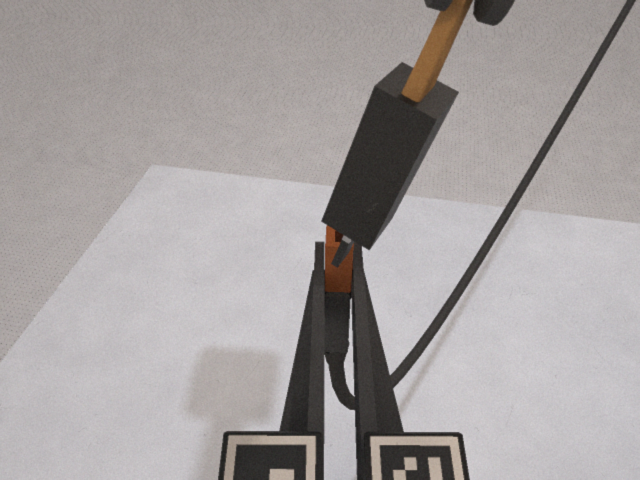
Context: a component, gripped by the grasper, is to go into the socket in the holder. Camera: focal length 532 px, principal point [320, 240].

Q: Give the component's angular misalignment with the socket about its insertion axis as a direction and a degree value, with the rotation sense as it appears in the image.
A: clockwise 25 deg
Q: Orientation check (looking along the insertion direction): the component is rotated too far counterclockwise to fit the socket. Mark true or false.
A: False
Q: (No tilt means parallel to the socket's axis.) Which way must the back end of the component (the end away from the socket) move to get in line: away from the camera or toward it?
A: Away from the camera
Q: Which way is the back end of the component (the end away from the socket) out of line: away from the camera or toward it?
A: Toward it
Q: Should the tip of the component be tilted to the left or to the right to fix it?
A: The tip should be tilted to the right.
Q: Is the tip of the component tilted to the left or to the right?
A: The tip is tilted to the left.
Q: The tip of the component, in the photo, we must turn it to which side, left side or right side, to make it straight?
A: right
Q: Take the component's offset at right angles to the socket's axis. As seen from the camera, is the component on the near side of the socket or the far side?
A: near
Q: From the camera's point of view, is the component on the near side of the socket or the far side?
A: The near side.
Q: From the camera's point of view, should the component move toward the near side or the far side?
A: Toward the far side.
